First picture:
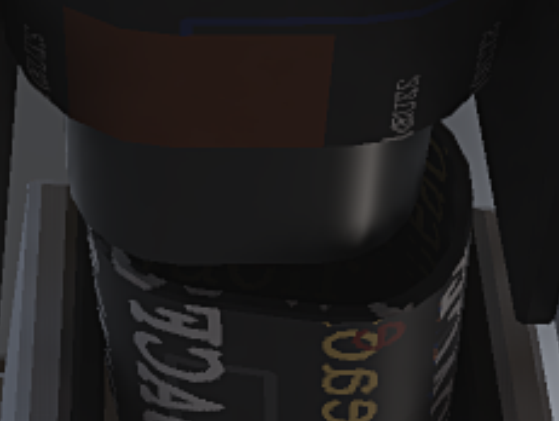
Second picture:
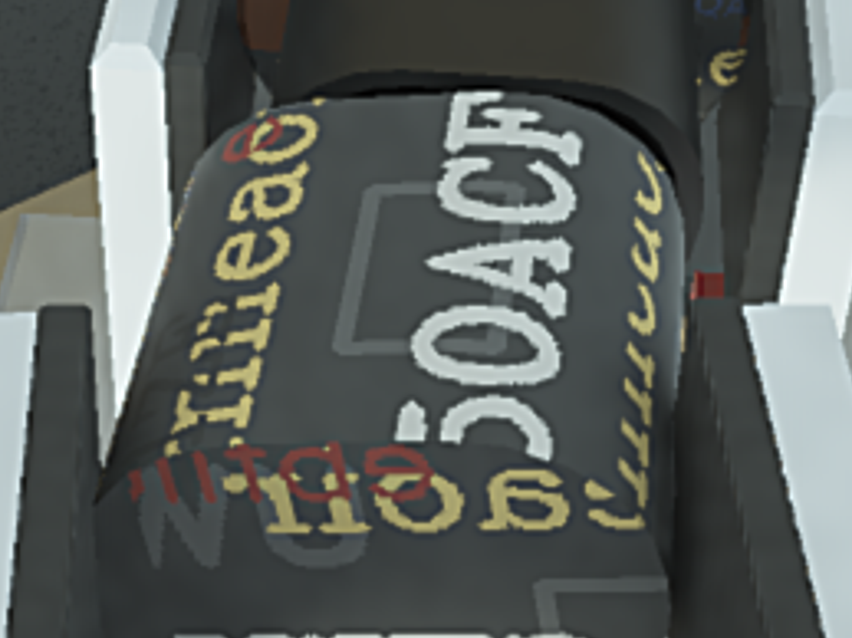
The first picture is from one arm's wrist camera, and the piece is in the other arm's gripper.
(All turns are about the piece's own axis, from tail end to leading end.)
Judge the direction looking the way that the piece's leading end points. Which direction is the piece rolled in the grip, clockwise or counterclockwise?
Counterclockwise
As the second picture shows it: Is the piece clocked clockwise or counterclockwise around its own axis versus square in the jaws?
Counterclockwise
